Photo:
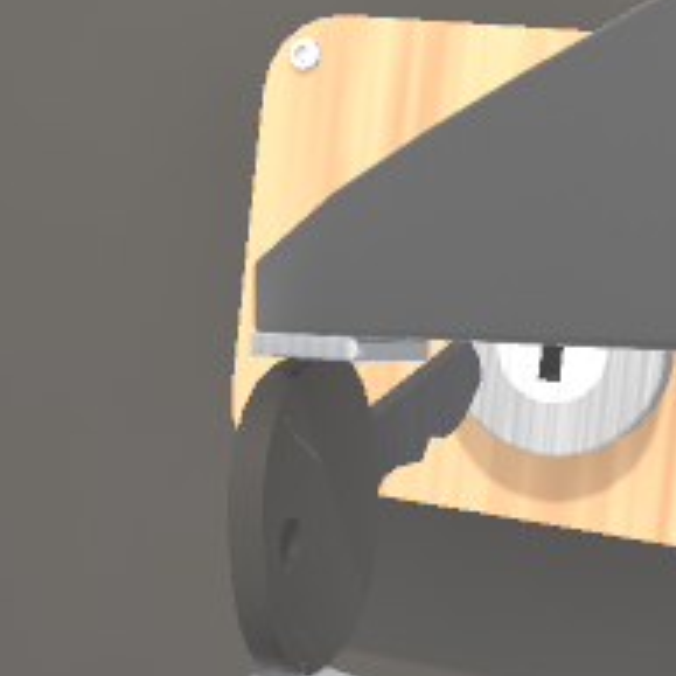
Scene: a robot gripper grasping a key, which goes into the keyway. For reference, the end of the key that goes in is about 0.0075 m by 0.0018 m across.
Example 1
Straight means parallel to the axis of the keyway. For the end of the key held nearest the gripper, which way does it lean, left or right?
left
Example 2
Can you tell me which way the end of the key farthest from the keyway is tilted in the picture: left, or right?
Left
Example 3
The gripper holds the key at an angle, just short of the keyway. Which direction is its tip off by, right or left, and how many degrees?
Right, 2 degrees
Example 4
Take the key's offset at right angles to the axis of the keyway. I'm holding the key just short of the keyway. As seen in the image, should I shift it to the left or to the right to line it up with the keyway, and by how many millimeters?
To the right, 1 mm
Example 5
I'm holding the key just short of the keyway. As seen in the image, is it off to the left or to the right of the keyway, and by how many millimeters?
To the left, 1 mm
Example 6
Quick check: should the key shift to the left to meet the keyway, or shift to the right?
It should shift to the right.
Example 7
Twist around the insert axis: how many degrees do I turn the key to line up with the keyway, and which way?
7°, clockwise
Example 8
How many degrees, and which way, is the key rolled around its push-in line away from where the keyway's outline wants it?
7° counterclockwise.
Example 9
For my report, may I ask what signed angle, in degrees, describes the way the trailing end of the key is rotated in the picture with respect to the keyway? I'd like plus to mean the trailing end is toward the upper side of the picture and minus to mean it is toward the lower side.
-11°
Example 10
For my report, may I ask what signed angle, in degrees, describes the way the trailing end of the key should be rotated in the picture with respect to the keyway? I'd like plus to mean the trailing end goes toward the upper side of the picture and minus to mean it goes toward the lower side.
+11°
